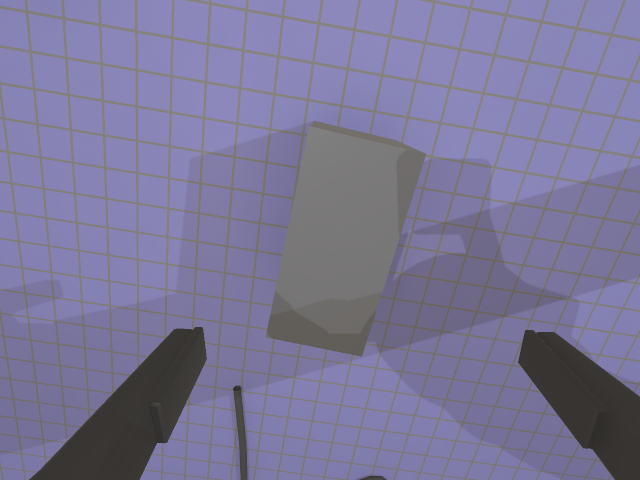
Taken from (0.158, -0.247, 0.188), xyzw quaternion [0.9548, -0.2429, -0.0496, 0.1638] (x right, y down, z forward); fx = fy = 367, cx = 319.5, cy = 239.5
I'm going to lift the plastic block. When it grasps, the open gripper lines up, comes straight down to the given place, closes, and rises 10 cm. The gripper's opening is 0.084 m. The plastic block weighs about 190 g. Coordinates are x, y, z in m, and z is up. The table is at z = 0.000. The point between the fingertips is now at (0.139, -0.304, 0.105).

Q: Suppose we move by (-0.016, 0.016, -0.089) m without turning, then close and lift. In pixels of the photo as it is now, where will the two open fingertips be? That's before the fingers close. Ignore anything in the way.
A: (215, 223) and (386, 224)

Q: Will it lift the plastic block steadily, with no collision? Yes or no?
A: Yes

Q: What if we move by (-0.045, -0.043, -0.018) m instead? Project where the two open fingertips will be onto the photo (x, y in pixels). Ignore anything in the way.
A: (187, 449) and (414, 452)

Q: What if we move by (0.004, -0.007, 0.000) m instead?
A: (230, 356) and (541, 359)

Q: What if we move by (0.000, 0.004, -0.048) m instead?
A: (237, 261) and (455, 263)

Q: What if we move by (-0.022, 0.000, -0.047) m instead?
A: (196, 293) and (406, 295)

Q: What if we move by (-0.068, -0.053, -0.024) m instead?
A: (160, 471) and (367, 474)
